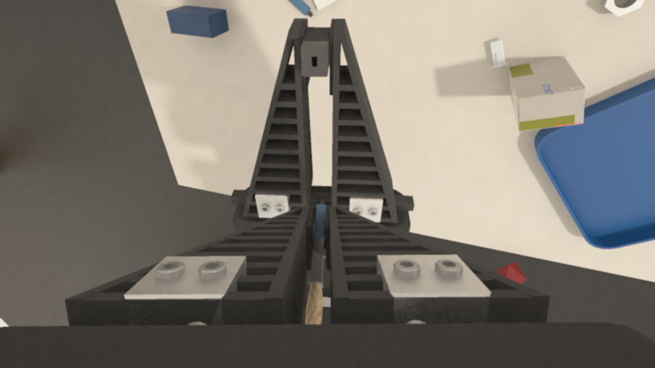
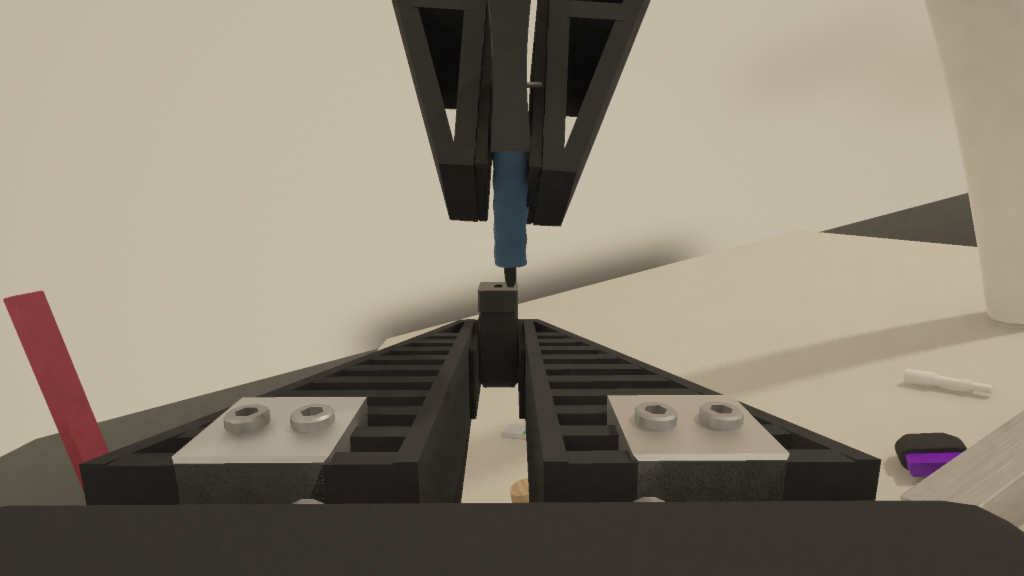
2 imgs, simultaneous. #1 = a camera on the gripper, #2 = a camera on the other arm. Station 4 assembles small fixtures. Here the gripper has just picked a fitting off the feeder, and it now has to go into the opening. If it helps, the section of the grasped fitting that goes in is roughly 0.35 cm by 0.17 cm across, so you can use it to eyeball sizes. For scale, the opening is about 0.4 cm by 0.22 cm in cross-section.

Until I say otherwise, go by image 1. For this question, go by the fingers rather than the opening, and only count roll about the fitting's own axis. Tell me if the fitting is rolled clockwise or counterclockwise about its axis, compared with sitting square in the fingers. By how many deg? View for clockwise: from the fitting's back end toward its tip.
Counterclockwise, 5 degrees
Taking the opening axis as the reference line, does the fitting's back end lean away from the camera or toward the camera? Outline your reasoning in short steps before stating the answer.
If it were straight, the fitting would be seen about 42° from end-on
It's seen about 58° from end-on
Its back end leans 58 - 42 = 16° away from the camera, so its tip points toward the camera
Answer: Away
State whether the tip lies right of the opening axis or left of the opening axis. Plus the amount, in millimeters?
Right, 12.0 mm
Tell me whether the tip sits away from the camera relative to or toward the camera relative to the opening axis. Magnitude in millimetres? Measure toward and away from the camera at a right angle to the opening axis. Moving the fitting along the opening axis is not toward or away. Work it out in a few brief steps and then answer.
Image 1: tip at (322, 200), opening at (314, 61)
Image 2: tip at (510, 284), opening at (498, 286)
Let g be the gap along the axis, d the offset away from image 1's camera, and s the offset to the right in image 1
s ≈ 12.0 mm
In image 1 it looks 58.8 mm out along the axis: 0.35 g + 0.93 d - 0.11 s = 58.8
In image 2 it looks 0.2 mm out along the axis: 0.98 g - 0.19 d - 0.03 s = 0.2
Solving: g = 12.2 mm, d = 60.0 mm
Answer: Away, 60.0 mm
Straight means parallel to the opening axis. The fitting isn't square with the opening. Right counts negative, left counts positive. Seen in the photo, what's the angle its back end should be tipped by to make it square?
2°
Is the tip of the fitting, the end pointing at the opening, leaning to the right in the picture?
No
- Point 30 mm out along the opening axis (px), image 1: (306, 95)
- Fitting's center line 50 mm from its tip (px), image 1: (314, 308)
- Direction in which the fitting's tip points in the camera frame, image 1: [0.06, -0.82, 0.57]
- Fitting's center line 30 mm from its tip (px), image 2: (508, 73)
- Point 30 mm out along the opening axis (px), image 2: (497, 170)
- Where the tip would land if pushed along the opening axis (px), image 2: (510, 360)
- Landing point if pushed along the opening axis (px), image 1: (324, 183)
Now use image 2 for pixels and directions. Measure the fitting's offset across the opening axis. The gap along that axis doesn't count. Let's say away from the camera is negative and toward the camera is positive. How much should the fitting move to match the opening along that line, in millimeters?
-61.2 mm
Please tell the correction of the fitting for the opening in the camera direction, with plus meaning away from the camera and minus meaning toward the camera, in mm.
+61.2 mm
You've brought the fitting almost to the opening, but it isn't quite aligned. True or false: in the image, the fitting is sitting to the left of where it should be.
False
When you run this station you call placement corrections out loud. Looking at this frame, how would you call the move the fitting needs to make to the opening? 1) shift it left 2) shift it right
1
